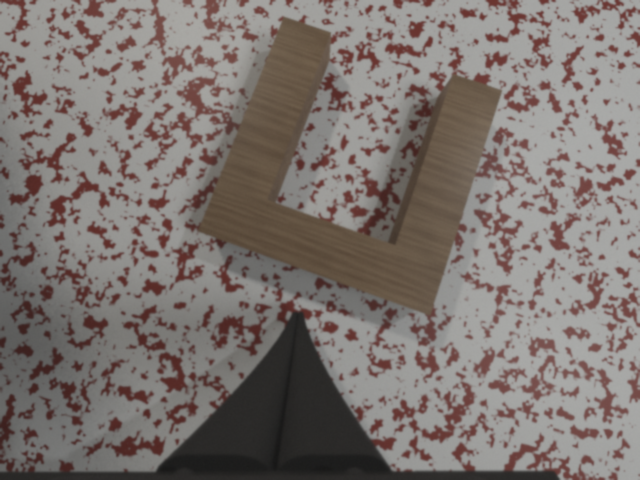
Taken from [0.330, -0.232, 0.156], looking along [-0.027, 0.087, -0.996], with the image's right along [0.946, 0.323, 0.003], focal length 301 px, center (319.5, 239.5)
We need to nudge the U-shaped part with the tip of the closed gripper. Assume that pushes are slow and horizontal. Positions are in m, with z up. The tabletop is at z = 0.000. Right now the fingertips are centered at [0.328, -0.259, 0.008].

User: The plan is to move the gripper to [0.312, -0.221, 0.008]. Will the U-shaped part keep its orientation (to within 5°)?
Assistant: No

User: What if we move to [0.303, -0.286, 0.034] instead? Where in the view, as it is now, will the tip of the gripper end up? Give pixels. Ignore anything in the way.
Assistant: [209, 375]
